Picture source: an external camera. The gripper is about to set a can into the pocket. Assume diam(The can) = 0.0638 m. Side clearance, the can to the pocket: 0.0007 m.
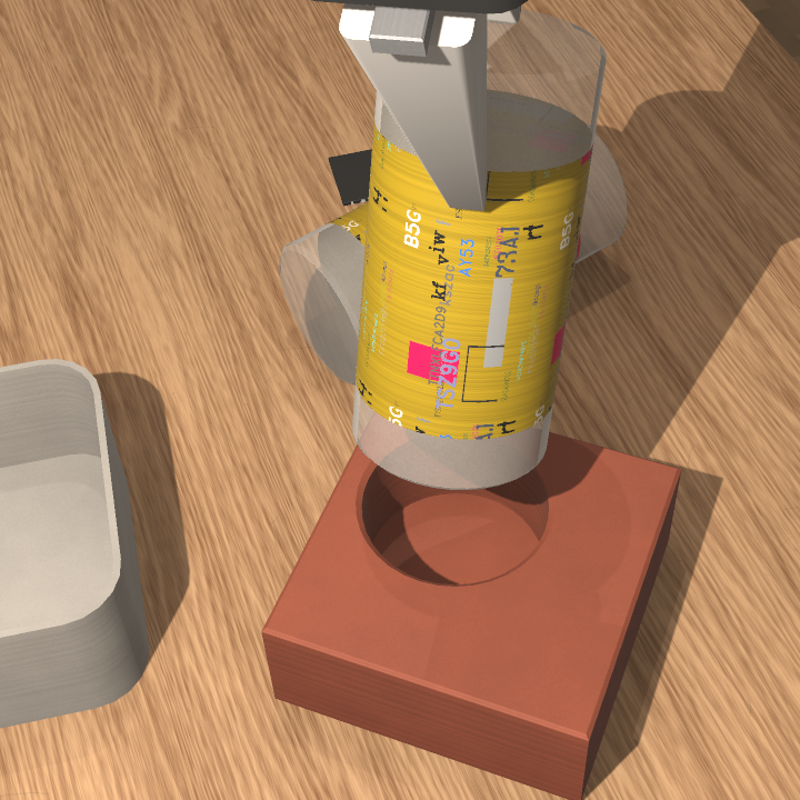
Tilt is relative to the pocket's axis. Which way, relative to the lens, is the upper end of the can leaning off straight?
Away from the lens

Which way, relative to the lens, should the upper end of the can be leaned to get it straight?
Toward the lens

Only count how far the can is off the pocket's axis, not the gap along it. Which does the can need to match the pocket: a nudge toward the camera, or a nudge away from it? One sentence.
It needs a nudge away from the camera.

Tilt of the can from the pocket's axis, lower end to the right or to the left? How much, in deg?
6° left

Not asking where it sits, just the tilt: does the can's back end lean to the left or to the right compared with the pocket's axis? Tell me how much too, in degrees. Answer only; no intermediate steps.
6° right

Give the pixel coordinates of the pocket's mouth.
(455, 501)

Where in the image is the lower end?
(449, 437)

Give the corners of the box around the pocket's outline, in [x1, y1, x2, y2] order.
[361, 427, 548, 581]

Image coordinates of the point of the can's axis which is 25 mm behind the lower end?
(456, 371)

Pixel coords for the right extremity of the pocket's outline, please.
(549, 500)

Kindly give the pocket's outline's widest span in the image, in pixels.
187

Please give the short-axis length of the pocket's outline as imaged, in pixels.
153

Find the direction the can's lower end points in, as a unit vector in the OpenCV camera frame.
[-0.08, 0.85, 0.53]

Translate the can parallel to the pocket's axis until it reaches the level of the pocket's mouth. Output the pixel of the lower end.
(450, 504)
